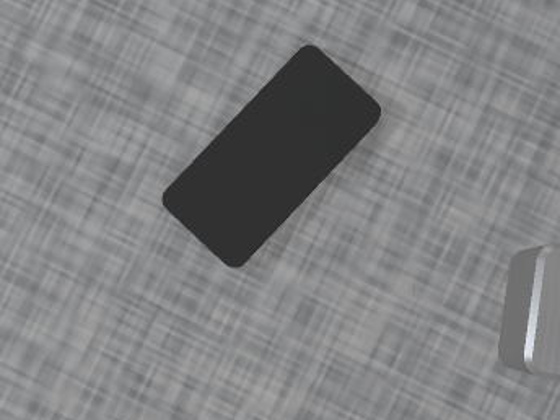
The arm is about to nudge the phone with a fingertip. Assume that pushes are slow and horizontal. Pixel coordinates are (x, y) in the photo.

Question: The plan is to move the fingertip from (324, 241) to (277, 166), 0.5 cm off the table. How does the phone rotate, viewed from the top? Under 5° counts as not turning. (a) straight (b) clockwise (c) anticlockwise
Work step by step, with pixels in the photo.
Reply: In the photo, it goes mostly up.
The center of mass is at (272, 156).
The push's line passes through the center of mass.
Pushing up, through the center of mass, slides it with almost no turn.
Answer: a
